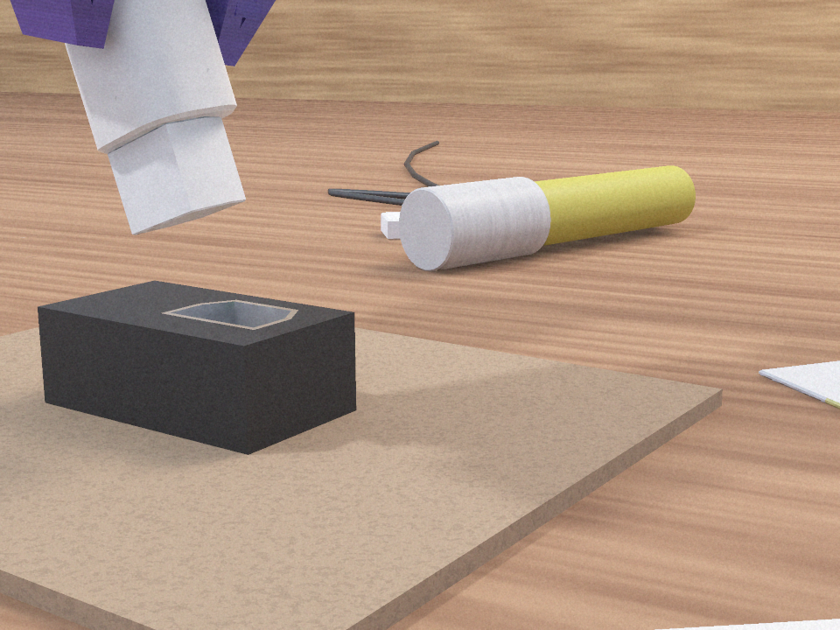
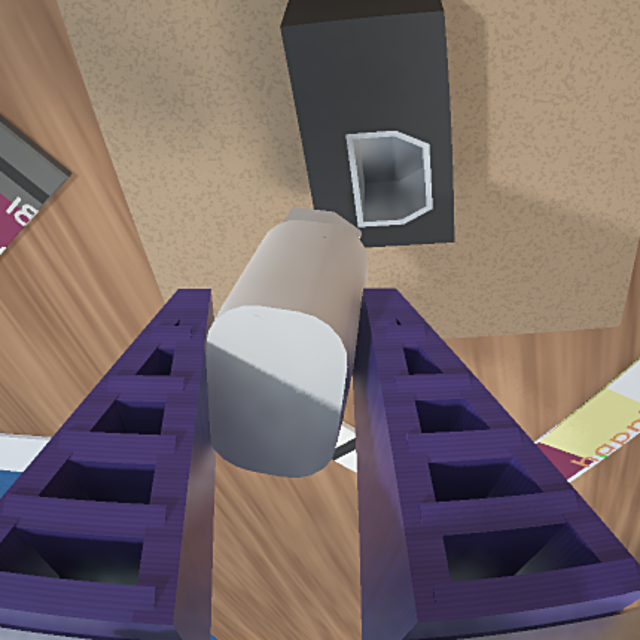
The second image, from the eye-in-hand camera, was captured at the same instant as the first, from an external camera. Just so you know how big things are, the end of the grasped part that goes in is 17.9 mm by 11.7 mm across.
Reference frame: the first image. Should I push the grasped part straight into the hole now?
Not yet. Tilt the grasped part's tail end 14° right and 12° to the near side, pivoting on its tip. Twist it 11° counterclockwise, as seen from its tail end. Shift the grasped part 6.2 mm right and 10.8 mm to the far side. Then slide it straight in.
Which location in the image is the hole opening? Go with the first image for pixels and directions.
[237, 313]
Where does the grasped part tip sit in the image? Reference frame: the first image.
[193, 216]
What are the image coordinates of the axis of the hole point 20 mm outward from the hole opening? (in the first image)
[232, 193]
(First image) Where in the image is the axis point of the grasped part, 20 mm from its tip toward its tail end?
[154, 90]
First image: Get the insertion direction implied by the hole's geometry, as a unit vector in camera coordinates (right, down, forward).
[0.00, 0.97, 0.23]
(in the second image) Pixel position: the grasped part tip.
[322, 260]
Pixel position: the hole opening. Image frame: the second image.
[391, 180]
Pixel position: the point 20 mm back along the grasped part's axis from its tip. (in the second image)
[303, 315]
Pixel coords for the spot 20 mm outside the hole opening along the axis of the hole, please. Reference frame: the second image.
[393, 250]
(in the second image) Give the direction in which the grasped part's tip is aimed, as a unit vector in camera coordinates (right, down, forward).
[0.23, -0.34, 0.91]
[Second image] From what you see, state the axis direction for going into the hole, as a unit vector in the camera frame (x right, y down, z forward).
[0.15, -0.62, 0.77]
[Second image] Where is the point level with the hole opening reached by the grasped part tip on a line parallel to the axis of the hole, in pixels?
[329, 198]
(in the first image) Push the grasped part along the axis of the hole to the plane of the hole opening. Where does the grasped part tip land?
[199, 330]
